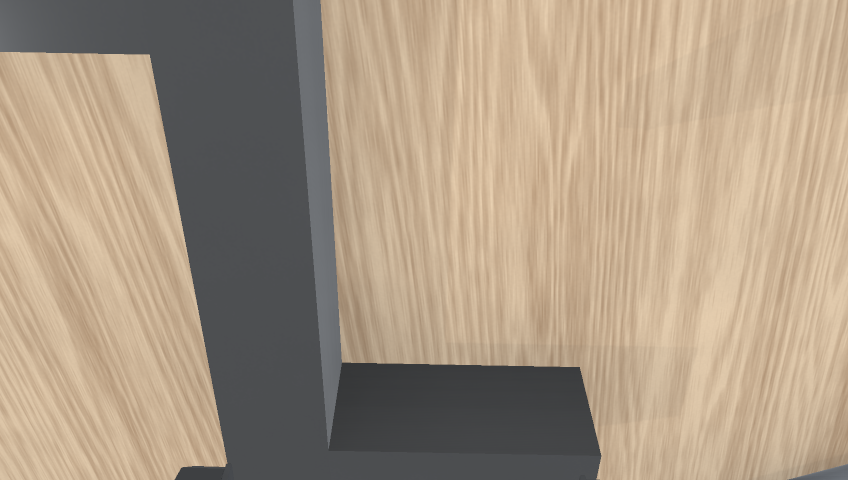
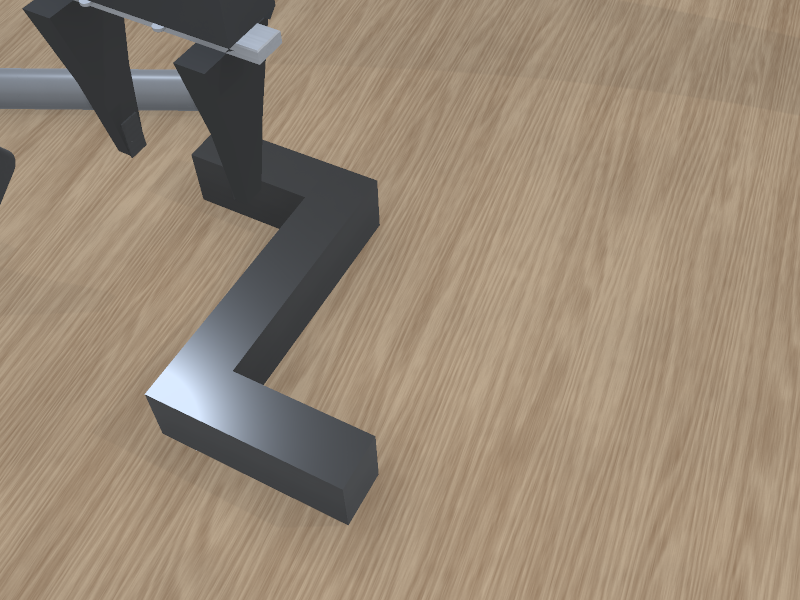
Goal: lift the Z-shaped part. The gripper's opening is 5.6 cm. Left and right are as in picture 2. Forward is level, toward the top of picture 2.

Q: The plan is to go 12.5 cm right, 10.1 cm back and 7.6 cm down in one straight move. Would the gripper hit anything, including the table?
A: No.
